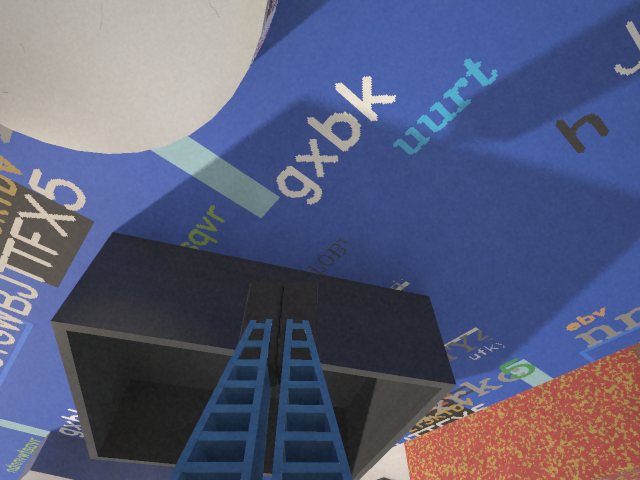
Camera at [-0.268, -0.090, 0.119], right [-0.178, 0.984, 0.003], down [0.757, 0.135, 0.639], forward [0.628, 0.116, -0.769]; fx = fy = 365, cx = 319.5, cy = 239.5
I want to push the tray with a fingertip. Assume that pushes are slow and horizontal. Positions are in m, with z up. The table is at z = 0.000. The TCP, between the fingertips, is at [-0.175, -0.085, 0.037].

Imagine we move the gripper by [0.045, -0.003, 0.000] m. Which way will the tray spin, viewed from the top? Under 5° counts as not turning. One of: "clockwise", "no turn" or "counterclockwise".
no turn

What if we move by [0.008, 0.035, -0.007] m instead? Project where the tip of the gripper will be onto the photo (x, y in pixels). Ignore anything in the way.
[377, 305]

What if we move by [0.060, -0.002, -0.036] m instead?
[272, 318]

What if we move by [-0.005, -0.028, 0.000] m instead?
[199, 273]
